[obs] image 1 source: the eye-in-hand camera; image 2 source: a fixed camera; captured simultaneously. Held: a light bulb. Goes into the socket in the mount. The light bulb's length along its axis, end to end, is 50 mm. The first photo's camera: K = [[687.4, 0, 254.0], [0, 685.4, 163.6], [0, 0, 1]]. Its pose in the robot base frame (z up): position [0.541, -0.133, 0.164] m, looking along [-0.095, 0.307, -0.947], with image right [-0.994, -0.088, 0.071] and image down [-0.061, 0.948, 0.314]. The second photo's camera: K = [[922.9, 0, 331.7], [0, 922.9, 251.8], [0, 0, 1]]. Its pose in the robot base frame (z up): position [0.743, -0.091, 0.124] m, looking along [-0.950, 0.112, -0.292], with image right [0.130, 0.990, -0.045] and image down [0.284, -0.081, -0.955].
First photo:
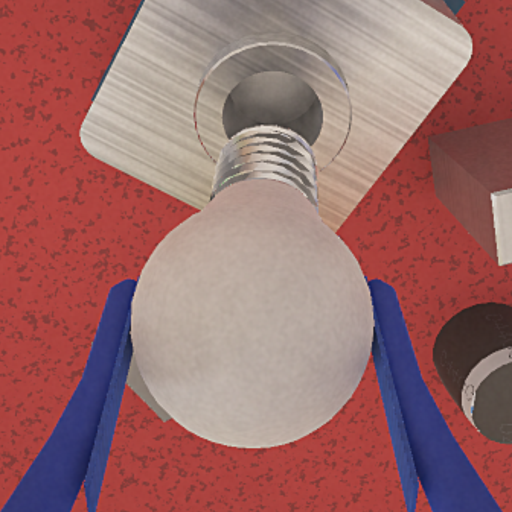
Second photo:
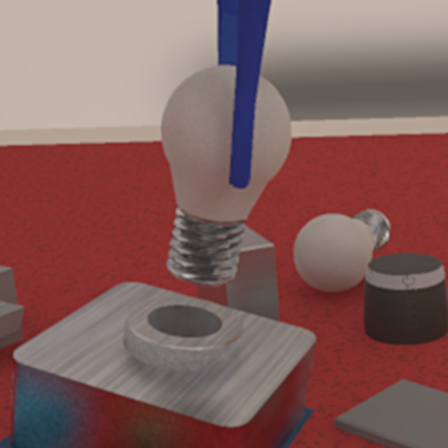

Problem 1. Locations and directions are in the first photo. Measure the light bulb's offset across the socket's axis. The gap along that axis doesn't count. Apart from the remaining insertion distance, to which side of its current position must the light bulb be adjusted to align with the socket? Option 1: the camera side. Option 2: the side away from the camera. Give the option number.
1

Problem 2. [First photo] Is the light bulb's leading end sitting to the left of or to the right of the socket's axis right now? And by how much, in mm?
0.6 mm left

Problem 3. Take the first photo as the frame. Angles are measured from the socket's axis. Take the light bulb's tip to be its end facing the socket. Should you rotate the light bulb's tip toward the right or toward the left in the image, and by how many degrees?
Toward the left, 2°

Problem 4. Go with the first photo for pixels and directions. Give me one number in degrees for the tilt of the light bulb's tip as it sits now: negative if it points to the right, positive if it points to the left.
-2°

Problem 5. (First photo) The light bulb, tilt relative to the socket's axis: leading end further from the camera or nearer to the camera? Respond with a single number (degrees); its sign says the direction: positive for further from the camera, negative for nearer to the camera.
-3

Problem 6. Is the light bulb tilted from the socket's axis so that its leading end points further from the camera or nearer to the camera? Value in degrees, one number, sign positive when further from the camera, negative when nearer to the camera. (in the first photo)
-3

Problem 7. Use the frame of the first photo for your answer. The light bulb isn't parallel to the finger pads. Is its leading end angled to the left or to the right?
right
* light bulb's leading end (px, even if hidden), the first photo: (267, 166)
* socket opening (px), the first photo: (272, 118)
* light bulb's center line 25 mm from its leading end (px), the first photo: (257, 263)
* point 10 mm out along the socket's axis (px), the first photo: (271, 143)
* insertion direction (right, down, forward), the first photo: [0.03, -0.48, 0.88]
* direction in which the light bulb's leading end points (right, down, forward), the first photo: [0.07, -0.53, 0.85]
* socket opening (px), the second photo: (185, 320)
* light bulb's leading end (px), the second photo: (200, 271)
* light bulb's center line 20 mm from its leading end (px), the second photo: (215, 195)
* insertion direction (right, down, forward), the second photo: [-0.15, 0.93, 0.35]
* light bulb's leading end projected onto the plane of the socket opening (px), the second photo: (195, 322)
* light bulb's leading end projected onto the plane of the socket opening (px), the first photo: (269, 130)

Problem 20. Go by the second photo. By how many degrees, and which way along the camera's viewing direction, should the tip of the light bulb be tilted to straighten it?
2° toward the camera
